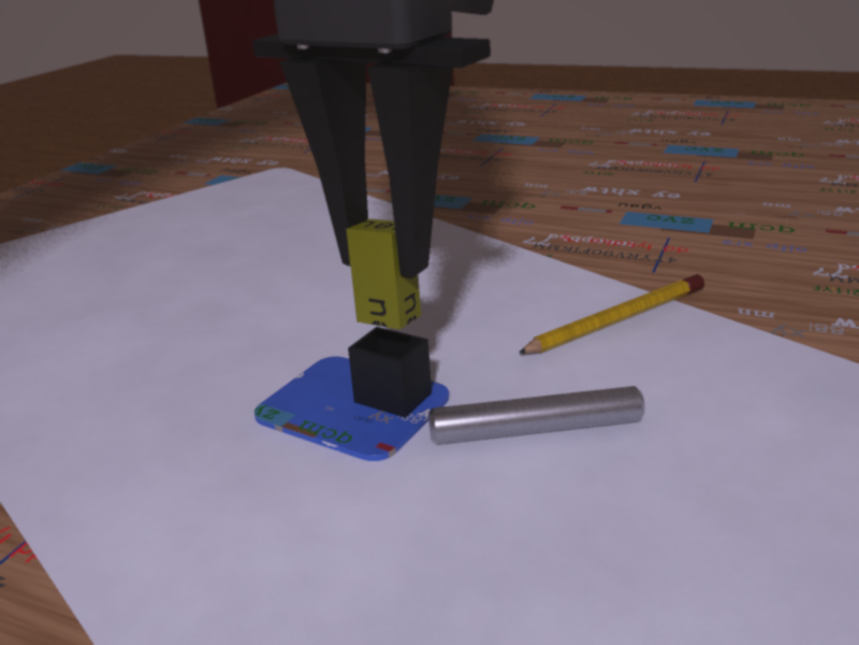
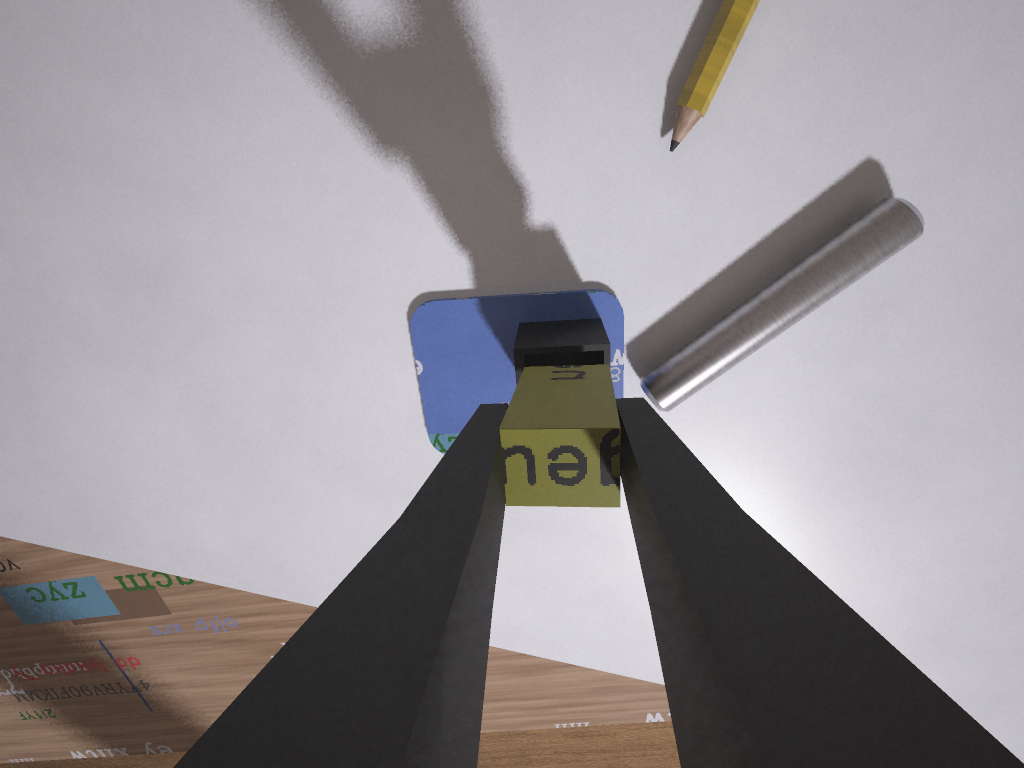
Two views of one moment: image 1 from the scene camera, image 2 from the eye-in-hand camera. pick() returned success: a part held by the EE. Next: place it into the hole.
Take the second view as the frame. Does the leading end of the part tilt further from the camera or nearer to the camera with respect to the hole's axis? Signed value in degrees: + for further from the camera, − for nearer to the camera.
+4

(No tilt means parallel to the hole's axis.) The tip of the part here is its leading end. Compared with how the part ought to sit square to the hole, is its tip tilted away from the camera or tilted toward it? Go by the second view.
Away from the camera

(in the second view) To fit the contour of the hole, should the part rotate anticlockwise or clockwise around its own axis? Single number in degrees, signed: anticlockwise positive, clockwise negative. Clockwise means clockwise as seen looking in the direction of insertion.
0

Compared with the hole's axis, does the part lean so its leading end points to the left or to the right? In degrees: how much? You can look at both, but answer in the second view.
Right, 3 degrees

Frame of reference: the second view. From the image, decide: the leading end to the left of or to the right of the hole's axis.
Right

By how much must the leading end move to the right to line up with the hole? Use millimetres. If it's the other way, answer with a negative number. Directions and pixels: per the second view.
-1

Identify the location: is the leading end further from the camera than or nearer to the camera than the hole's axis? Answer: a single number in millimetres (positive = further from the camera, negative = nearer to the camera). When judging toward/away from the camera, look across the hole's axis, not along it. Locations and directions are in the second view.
-1

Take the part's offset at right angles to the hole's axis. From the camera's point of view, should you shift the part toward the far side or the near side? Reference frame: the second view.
The far side
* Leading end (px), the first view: (389, 319)
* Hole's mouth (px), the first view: (388, 343)
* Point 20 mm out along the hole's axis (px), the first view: (384, 299)
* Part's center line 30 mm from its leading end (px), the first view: (382, 247)
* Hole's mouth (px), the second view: (562, 381)
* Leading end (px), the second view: (567, 395)
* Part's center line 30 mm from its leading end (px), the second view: (562, 447)
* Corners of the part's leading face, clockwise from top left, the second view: (524, 366), (609, 364), (609, 423), (528, 424)
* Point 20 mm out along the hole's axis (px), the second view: (564, 413)
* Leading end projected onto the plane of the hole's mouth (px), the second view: (566, 378)
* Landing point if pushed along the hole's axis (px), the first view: (391, 342)

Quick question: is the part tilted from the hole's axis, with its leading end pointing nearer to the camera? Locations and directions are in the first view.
Yes

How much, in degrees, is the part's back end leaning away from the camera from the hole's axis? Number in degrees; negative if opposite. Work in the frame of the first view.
+6

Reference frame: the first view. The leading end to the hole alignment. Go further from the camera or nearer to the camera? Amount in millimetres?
0 mm
